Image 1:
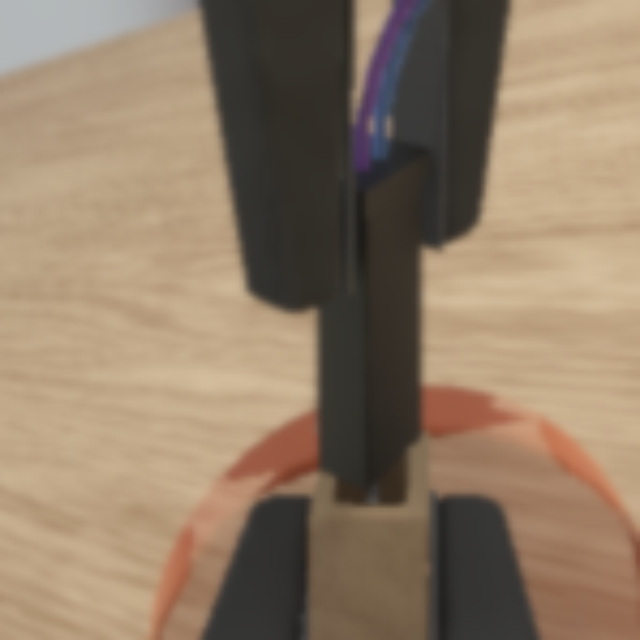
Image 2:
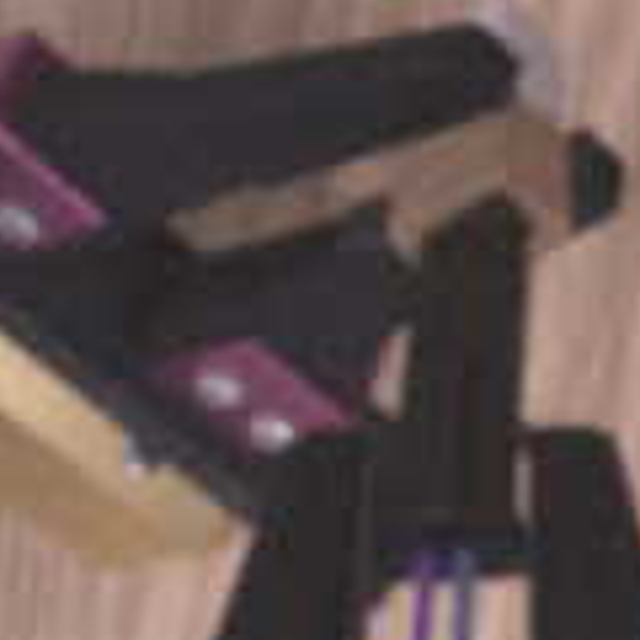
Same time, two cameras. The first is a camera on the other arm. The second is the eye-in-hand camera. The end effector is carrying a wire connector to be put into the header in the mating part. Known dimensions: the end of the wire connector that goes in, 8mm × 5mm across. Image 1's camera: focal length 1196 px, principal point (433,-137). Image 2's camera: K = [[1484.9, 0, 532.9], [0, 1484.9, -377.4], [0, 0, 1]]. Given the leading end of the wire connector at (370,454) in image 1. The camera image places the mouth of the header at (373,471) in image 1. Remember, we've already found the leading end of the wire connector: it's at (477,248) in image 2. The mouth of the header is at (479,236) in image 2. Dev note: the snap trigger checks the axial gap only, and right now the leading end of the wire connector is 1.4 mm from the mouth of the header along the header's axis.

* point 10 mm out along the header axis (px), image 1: (373,347)
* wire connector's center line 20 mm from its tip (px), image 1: (370,211)
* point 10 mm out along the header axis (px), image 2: (475,342)
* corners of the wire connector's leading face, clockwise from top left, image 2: (421,229), (523,221), (533,268), (432,275)
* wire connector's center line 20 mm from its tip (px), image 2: (452,495)
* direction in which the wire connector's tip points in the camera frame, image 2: [0.05, -0.42, 0.90]
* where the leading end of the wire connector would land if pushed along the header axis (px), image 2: (478,235)
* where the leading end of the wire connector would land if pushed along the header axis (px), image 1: (370,471)

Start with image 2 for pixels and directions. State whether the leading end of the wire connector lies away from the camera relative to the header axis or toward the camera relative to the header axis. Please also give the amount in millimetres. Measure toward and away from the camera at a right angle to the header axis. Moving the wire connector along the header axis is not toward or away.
0 mm

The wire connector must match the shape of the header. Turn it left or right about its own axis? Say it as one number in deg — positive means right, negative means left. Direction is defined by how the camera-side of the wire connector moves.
-29

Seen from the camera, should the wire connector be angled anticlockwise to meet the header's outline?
Yes

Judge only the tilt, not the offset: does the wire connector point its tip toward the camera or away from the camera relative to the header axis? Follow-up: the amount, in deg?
toward, 3°

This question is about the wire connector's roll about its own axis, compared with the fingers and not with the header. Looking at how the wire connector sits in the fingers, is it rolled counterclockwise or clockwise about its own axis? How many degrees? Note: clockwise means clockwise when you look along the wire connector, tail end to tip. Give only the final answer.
counterclockwise, 9°

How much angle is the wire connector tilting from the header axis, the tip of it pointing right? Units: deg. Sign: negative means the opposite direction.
3
